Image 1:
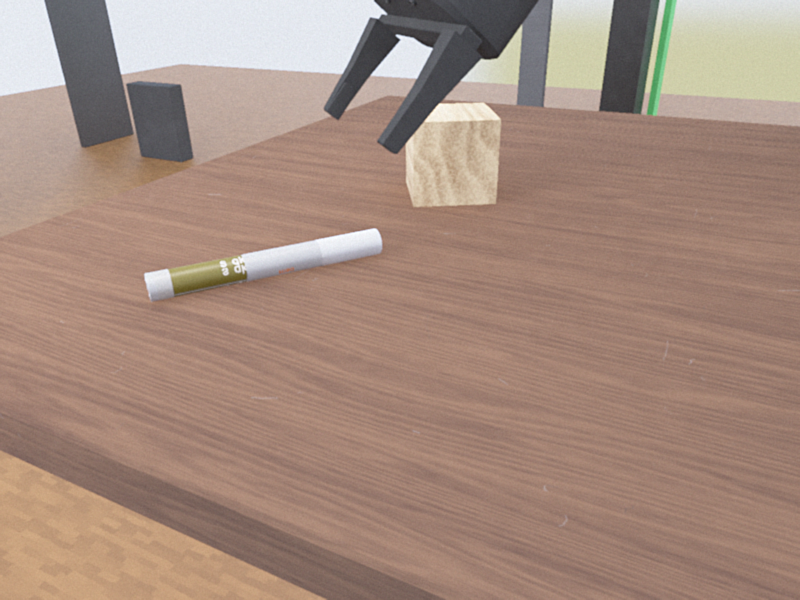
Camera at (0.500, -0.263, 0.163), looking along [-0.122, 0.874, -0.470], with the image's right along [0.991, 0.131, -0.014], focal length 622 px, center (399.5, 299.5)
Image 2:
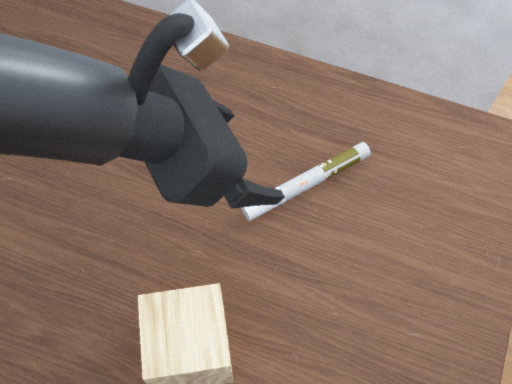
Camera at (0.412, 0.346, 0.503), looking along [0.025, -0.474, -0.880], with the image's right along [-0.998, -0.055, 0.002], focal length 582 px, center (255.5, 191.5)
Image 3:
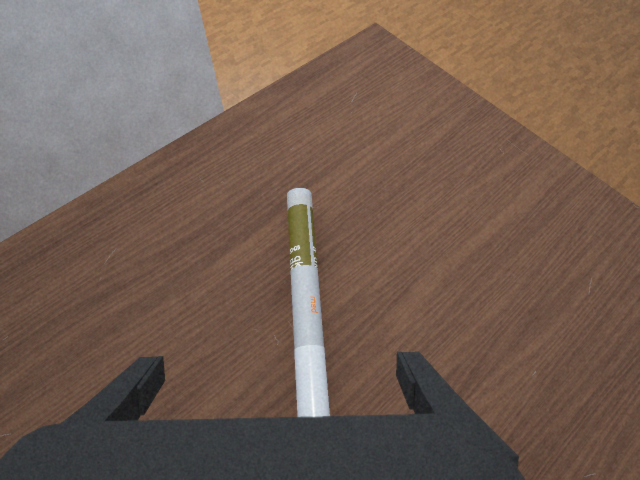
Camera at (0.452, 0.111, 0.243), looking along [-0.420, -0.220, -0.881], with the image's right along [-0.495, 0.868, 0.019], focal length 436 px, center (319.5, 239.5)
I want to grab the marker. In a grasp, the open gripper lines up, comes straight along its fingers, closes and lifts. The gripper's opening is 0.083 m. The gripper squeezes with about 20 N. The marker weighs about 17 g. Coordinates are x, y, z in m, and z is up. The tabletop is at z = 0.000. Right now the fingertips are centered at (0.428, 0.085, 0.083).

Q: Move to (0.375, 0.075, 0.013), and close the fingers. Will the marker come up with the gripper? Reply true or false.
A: true
